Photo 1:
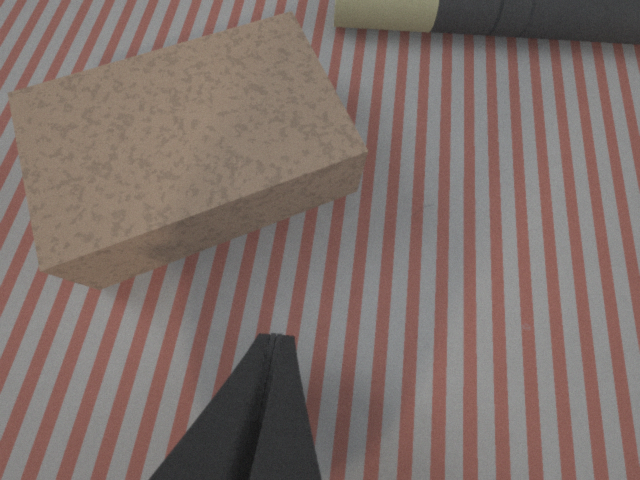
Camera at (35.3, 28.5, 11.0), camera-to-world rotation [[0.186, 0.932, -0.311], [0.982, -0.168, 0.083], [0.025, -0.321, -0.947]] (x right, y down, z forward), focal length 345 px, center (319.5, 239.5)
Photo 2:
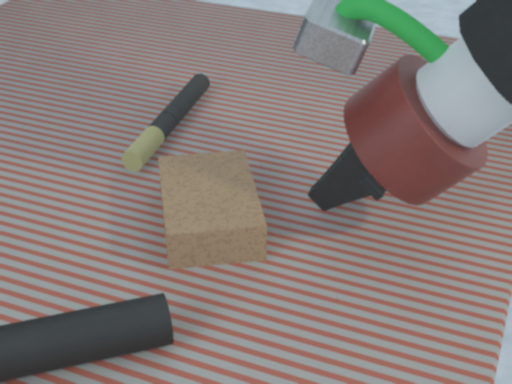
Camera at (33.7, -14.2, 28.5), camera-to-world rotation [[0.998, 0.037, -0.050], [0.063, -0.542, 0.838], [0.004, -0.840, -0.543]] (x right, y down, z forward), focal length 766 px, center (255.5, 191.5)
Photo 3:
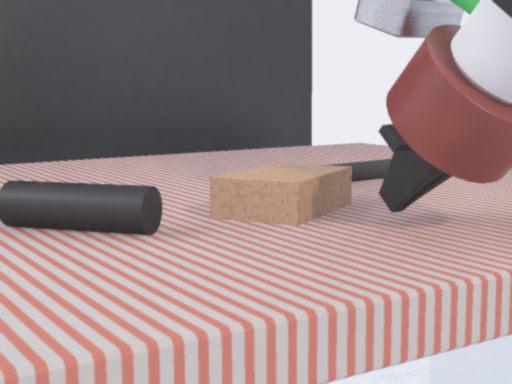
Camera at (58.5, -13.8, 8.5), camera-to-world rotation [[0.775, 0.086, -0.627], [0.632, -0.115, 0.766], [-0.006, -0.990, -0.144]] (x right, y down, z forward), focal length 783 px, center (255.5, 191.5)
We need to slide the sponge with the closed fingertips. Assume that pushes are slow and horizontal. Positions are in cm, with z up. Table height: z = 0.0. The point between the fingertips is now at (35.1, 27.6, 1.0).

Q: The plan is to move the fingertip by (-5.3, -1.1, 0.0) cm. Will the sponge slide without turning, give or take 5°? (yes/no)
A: yes

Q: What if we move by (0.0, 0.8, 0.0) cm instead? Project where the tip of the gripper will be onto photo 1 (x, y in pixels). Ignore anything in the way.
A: (306, 349)

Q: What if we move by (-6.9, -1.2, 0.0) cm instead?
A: (210, 149)

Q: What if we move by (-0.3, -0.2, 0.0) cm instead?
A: (266, 346)

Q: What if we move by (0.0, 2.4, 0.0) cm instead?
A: (362, 338)
